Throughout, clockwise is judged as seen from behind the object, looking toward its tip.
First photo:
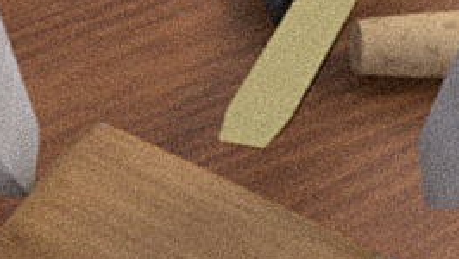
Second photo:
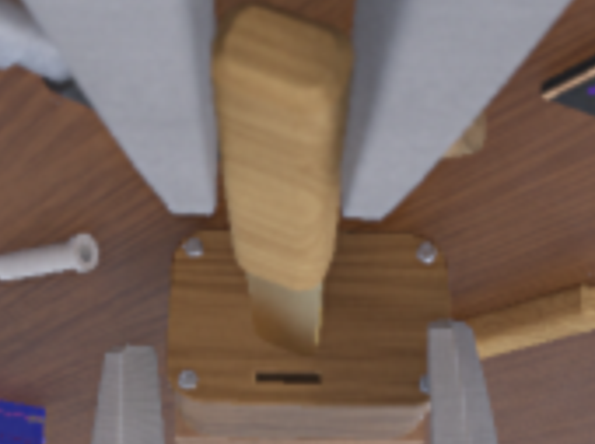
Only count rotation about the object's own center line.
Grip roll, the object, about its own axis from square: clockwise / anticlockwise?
Clockwise
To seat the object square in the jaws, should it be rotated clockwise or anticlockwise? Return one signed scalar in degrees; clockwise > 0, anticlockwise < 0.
-21
